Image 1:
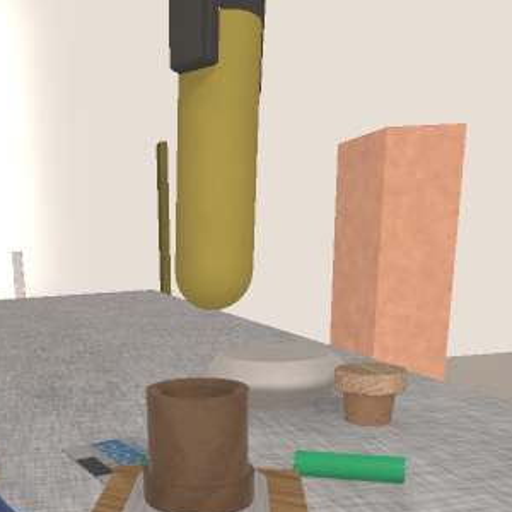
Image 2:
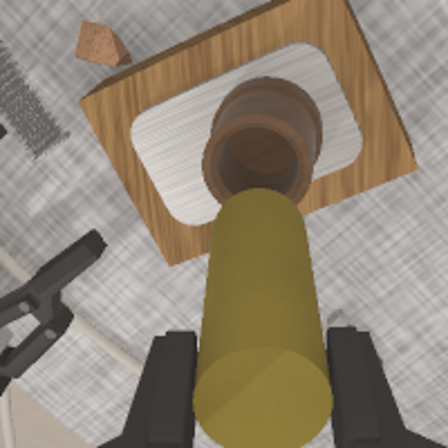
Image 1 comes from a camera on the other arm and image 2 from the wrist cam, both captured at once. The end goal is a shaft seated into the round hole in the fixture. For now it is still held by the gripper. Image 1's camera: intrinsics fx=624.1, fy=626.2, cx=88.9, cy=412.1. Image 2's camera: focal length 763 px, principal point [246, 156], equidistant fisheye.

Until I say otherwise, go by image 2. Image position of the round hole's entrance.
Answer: [257, 168]
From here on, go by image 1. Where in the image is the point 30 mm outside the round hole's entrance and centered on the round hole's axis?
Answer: [195, 297]
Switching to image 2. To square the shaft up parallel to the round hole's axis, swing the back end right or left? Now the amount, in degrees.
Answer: 6 degrees left
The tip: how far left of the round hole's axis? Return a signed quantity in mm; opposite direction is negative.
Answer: -4.2
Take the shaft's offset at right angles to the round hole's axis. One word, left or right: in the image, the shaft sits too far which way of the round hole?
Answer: right
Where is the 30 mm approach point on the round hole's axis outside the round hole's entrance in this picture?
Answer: [245, 208]
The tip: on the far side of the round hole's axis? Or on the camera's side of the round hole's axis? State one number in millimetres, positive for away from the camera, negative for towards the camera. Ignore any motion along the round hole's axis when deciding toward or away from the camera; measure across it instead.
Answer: 3.5
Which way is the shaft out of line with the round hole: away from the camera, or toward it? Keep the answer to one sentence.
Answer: It is out of line away from the camera.
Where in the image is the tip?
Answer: [258, 217]
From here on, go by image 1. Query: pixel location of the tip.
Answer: [212, 309]
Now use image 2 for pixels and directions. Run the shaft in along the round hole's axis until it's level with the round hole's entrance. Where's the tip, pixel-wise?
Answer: [267, 182]
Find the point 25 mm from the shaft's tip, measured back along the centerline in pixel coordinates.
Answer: [259, 257]
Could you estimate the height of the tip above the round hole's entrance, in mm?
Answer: 25.6
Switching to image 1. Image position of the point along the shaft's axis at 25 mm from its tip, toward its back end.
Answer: [214, 229]
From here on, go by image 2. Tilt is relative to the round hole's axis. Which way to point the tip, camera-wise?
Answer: Toward the camera.
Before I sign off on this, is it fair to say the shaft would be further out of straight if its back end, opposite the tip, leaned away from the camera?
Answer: No
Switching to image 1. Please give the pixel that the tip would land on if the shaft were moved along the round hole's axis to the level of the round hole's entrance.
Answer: [213, 387]
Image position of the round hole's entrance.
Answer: [196, 387]
